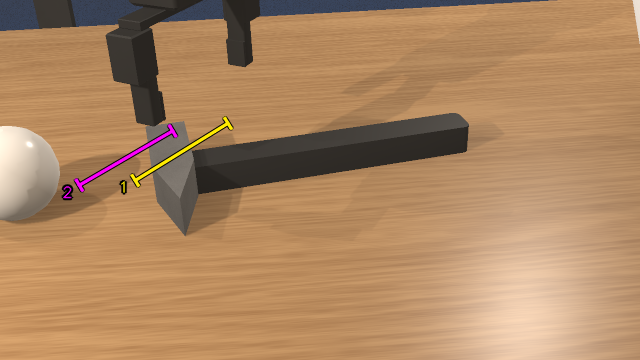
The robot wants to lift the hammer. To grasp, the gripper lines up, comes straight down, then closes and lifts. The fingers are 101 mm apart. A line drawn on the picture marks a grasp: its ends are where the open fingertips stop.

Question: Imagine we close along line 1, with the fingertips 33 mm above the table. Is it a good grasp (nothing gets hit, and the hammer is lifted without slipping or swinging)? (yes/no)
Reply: no
